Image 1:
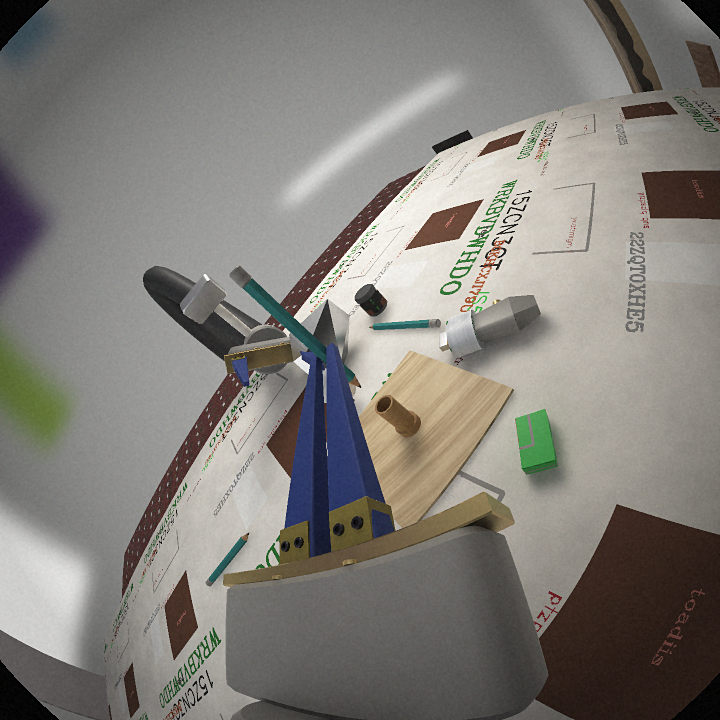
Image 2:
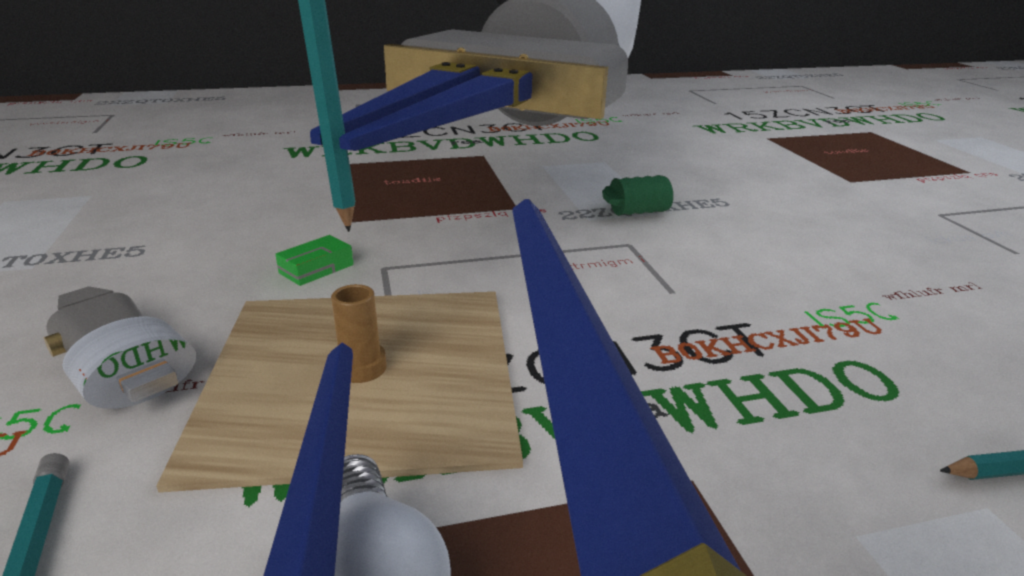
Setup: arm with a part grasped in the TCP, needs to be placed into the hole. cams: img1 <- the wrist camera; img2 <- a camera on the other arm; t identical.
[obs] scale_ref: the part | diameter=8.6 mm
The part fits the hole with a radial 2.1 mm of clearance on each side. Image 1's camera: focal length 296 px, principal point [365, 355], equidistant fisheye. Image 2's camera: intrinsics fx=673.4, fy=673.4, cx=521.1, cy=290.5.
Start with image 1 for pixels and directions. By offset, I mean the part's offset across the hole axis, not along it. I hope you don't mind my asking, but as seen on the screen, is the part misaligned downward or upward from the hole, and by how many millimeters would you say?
Downward, 0.9 mm
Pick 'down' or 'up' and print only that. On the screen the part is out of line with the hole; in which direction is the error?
down
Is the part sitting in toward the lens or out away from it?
in
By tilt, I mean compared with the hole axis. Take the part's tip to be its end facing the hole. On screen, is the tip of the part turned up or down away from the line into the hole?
down
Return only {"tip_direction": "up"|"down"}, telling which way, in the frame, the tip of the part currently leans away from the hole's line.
{"tip_direction": "down"}
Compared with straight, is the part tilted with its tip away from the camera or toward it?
It's tilted with its tip toward the camera.
